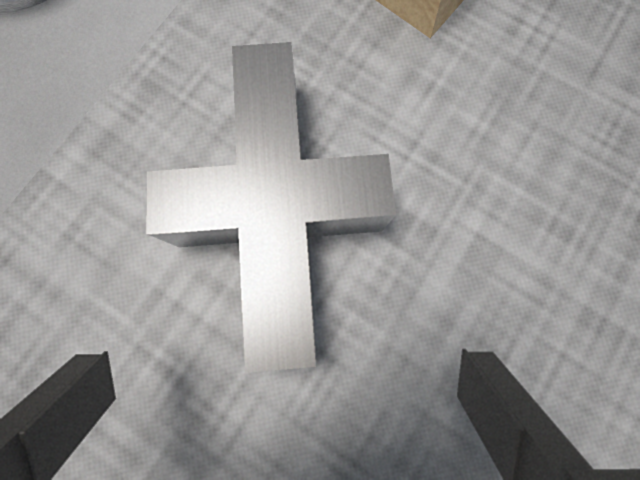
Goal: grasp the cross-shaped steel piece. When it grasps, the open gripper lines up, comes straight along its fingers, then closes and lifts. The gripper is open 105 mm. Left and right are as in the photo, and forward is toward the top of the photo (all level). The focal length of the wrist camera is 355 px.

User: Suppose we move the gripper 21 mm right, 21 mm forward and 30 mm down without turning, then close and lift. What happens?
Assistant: It swings in the fingers, since they grip too far from its center of mass.

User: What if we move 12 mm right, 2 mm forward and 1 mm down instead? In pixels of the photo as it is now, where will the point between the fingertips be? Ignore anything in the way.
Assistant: (324, 367)

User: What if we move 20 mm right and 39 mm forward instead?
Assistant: (350, 246)

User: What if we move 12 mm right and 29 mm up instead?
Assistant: (330, 399)

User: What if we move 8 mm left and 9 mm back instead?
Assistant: (260, 404)

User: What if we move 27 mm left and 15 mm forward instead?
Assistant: (201, 322)

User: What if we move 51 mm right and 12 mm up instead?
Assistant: (472, 382)
